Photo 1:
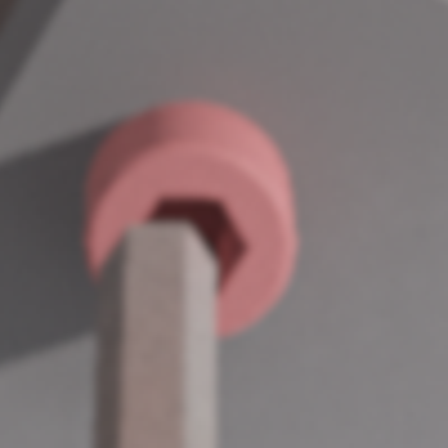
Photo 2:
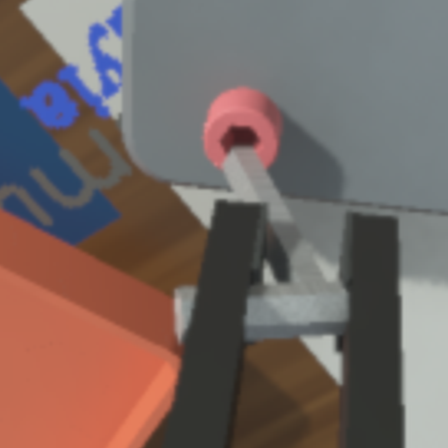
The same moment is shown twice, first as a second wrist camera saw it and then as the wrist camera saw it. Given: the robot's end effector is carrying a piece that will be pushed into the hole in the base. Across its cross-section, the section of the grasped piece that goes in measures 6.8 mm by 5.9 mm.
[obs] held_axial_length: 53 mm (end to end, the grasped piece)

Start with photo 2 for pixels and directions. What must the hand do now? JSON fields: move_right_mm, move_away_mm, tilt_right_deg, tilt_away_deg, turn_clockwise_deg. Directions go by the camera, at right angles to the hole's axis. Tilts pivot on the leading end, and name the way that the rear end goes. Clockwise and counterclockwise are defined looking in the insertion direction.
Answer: {"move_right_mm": -0.8, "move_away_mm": -1.8, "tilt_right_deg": -15, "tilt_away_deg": 10, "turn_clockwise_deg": 1}
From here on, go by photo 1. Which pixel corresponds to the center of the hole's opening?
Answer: (189, 246)
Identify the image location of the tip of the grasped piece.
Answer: (157, 260)
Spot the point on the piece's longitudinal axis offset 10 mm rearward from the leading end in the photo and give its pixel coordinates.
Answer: (155, 375)
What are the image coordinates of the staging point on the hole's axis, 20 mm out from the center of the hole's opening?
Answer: (194, 386)
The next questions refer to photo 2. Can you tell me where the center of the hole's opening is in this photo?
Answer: (241, 143)
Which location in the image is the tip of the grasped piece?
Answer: (241, 164)
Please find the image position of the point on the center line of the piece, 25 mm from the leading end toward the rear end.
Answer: (274, 228)
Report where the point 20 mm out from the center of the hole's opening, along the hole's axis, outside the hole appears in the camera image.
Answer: (228, 206)
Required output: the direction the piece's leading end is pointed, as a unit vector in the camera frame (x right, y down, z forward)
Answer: [-0.26, -0.49, 0.83]
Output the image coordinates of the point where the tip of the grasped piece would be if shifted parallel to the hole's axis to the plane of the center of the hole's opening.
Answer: (243, 154)
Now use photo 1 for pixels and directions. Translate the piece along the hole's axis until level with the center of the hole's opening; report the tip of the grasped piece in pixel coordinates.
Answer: (157, 237)
